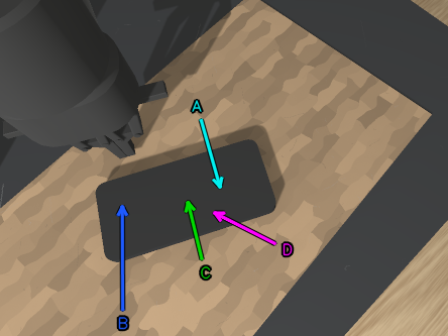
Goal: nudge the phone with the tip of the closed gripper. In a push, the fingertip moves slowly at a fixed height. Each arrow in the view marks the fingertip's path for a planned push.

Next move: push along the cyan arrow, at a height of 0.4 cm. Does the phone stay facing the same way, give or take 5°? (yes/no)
no
